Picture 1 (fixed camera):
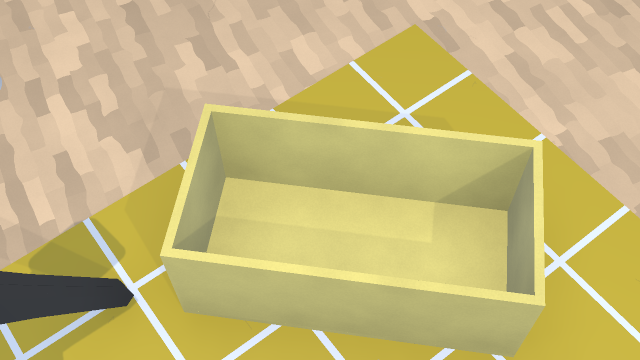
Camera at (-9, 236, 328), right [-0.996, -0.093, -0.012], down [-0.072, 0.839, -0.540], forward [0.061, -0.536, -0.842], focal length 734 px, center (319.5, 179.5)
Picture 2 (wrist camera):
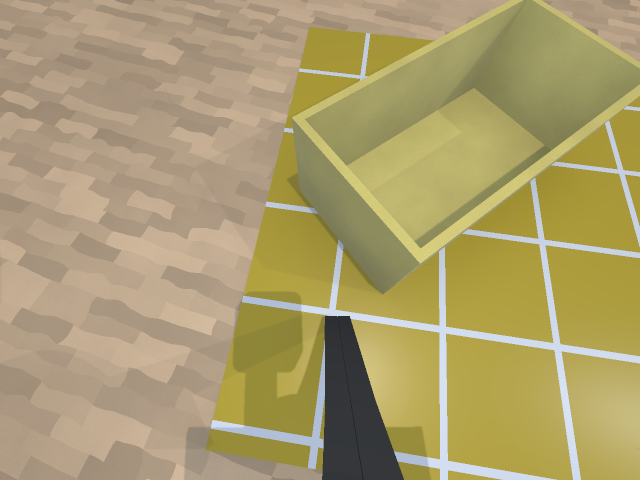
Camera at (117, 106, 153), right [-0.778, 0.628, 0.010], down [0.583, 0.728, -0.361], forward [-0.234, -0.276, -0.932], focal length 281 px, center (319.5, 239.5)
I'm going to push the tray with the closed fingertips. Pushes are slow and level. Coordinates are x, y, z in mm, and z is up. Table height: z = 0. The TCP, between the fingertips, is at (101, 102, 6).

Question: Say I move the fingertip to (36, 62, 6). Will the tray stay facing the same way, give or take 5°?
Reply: No
